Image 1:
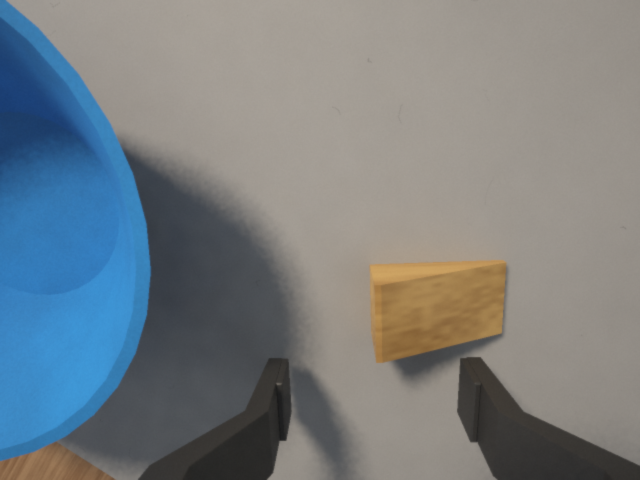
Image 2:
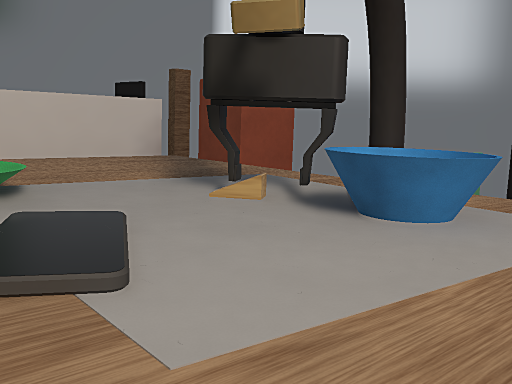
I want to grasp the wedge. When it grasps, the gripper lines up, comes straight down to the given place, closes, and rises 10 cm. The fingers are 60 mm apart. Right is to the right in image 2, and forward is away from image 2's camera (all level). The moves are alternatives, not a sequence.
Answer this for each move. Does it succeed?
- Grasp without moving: No
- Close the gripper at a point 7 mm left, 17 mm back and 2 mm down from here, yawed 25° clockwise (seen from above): No
